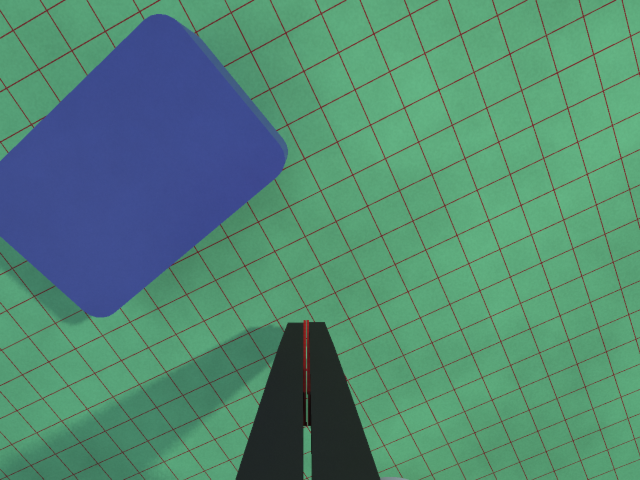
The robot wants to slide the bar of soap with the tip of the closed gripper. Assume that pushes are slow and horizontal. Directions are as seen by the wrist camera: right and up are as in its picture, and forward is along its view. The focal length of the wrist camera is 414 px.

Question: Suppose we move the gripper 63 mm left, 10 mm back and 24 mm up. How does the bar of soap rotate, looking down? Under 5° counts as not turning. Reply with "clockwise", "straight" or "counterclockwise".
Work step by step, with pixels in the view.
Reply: The push goes from [306, 333] to [101, 264].
In the view, it goes mostly left.
The center of mass is at [142, 175]. Projected to the push's height, it's at [138, 177].
The push's line passes below the center of mass.
Pushing left, below the center of mass, turns it clockwise.
Answer: clockwise
